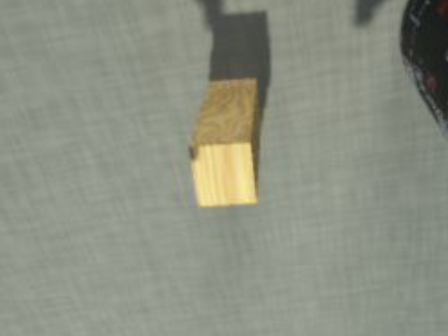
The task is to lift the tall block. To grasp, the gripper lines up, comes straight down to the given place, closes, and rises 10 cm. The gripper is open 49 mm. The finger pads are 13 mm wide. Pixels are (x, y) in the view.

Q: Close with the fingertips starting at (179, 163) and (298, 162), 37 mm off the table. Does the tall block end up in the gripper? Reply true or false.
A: true
